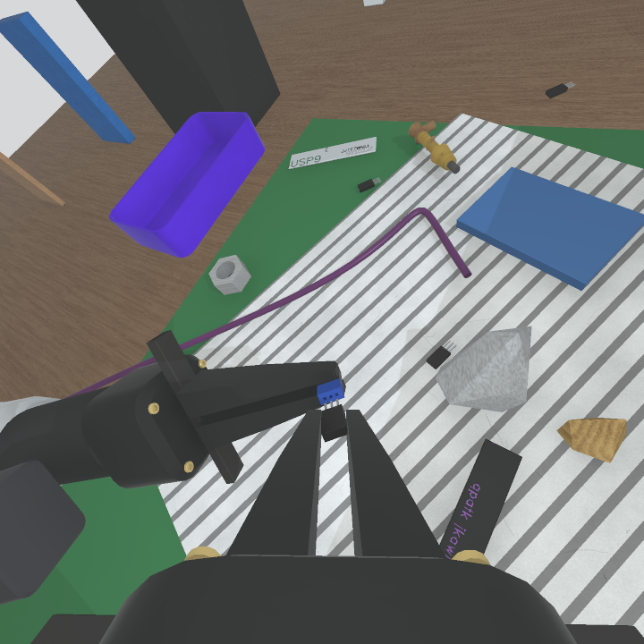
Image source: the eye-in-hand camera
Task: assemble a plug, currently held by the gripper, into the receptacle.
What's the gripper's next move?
Swing the plug's back end 2.6° further from the camera, pivoting on its tip. Then guide it straight in.
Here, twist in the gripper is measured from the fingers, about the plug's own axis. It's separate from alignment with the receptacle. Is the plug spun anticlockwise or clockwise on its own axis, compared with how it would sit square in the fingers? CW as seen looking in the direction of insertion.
anticlockwise
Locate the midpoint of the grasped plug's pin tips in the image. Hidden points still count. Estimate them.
(331, 401)
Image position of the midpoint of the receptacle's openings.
(330, 396)
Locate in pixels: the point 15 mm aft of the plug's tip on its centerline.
(333, 422)
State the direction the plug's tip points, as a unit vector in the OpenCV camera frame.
[-0.03, -0.26, 0.97]
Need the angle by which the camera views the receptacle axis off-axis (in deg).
30.2°
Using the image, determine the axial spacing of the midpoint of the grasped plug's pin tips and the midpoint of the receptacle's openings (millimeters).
4.1 mm
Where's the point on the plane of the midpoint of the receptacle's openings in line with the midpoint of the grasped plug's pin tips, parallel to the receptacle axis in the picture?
(330, 396)
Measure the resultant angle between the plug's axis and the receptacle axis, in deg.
2.9°
